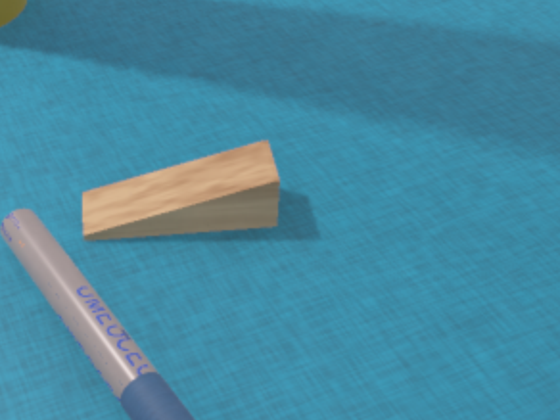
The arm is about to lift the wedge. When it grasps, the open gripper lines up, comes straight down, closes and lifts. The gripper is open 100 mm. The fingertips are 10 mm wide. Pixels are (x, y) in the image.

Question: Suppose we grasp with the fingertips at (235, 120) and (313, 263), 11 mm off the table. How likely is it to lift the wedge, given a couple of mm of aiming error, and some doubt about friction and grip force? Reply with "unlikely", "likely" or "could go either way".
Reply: likely
